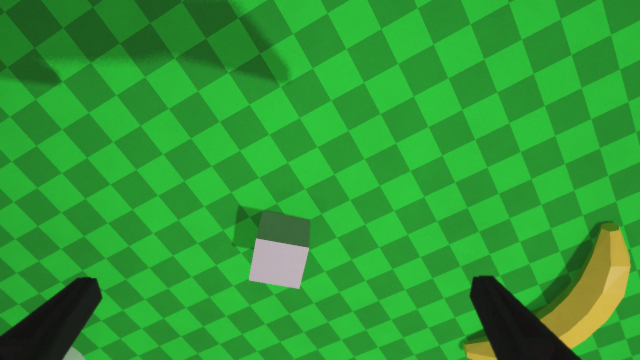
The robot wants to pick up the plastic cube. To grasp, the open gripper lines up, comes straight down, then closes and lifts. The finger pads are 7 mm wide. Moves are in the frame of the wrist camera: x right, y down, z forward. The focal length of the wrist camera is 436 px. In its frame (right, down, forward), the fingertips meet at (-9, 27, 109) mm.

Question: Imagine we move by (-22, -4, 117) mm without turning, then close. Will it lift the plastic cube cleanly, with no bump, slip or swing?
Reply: No

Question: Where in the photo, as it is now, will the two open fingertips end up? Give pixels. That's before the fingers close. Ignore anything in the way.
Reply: (171, 224) and (350, 223)

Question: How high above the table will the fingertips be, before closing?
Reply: 16 mm
